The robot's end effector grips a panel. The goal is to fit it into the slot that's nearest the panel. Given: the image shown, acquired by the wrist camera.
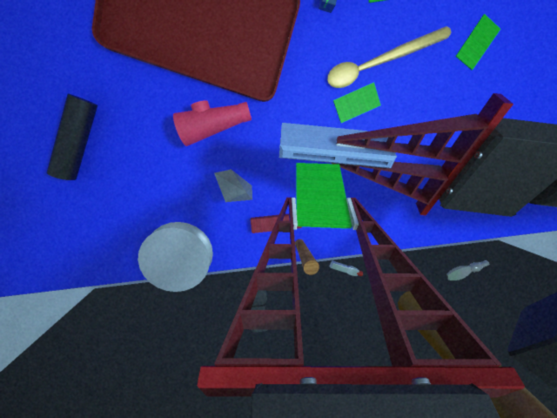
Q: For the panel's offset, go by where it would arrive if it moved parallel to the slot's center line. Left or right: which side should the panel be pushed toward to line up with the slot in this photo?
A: left

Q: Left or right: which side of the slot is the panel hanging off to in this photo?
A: right

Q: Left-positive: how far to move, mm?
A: 2 mm

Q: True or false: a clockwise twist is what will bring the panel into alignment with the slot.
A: True

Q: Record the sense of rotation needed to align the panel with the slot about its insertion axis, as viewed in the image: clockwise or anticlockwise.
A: clockwise

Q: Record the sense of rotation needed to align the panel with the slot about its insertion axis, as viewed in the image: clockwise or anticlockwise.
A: clockwise
